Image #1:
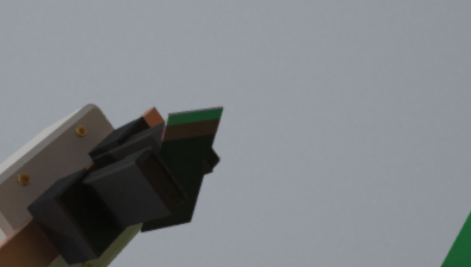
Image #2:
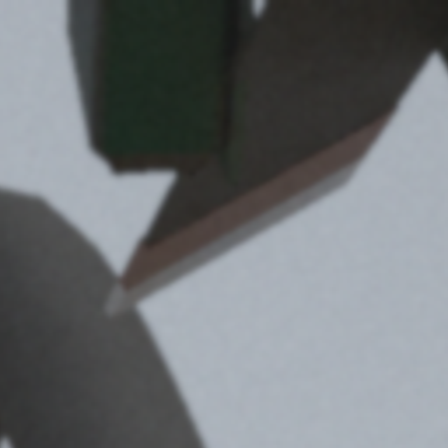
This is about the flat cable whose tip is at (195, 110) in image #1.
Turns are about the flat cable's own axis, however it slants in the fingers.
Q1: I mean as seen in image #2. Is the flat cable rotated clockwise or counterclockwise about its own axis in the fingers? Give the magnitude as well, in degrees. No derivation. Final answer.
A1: 31° counterclockwise
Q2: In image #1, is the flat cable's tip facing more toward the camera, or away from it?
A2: Toward
